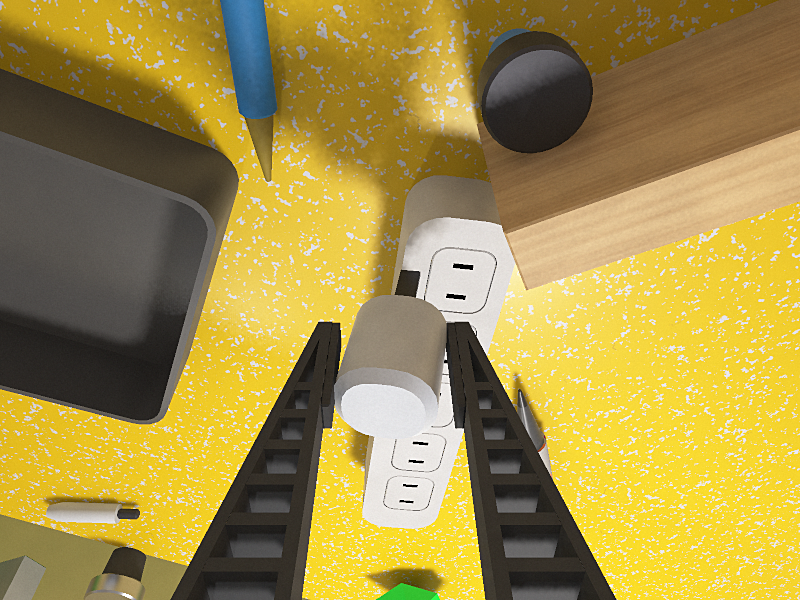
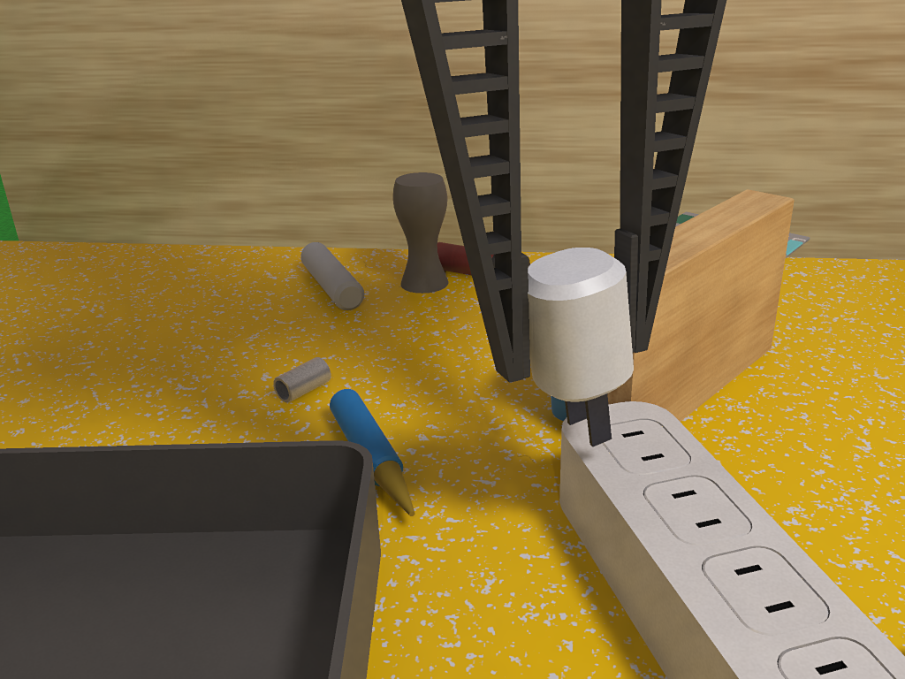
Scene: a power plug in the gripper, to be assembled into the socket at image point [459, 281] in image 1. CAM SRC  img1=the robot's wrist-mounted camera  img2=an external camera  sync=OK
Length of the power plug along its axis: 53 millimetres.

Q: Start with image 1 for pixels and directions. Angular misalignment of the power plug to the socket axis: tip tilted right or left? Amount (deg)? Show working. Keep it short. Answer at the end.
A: Tip at (410, 287)
50 mm back along its center line: (385, 402)
If it were straight, that would be at (412, 406)
The difference has a component of 27.0 px left
At about 3.88 px/mm, that's 27.0 / 3.88 = 7.0 mm
Its rear end leans asin(7.0 / 50) = 8° that way, so its tip points right
Final answer: right, 8°

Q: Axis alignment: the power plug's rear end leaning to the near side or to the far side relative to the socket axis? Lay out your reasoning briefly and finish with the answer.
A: Tip at (410, 287)
50 mm back along its center line: (385, 402)
If it were straight, that would be at (412, 406)
The difference has a component of 4.1 px to the near side
At about 2.63 px/mm, that's 4.1 / 2.63 = 1.6 mm
Its rear end leans asin(1.6 / 50) = 2° that way, so its tip points to the far side
Final answer: near side

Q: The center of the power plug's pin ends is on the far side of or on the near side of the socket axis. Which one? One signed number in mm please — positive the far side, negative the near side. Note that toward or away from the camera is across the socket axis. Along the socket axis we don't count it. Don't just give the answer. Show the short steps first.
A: Image 1: tip at (410, 287), socket at (459, 281)
Image 2: tip at (589, 431), socket at (642, 445)
Let g be the gap along the axis, d the offset away from image 1's camera, and s the offset to the right in image 1
s ≈ -16.2 mm
In image 1 it looks -0.1 mm out along the axis: 0.61 g + 0.79 d + 0.05 s = -0.1
In image 2 it looks 2.3 mm out along the axis: 0.83 g - 0.41 d + 0.37 s = 2.3
Solving: g = 7.6 mm, d = -4.9 mm
Final answer: -4.9

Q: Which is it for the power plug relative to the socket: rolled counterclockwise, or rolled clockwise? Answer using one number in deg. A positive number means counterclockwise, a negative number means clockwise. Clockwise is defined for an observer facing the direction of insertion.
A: 7
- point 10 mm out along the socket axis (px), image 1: (461, 300)
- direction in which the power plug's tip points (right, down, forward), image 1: [0.15, -0.61, 0.78]
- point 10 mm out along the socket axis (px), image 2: (644, 416)
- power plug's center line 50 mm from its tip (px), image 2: (571, 277)
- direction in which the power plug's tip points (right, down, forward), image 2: [0.17, 0.86, 0.49]
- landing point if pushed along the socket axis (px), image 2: (588, 453)
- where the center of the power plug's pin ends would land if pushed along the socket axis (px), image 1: (410, 274)

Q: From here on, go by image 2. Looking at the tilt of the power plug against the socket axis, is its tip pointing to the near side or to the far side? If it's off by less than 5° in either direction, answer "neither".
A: neither
